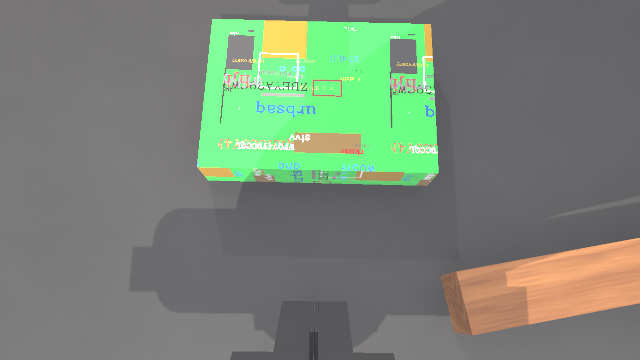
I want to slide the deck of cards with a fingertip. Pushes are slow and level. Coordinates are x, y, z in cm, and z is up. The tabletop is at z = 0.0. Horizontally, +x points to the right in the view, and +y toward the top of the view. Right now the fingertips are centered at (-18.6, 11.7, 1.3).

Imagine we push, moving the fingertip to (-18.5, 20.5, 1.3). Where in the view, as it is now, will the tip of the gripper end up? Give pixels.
(318, 105)

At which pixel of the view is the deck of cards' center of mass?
(319, 102)

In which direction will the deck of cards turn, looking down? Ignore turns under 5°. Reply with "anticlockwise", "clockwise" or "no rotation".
no rotation
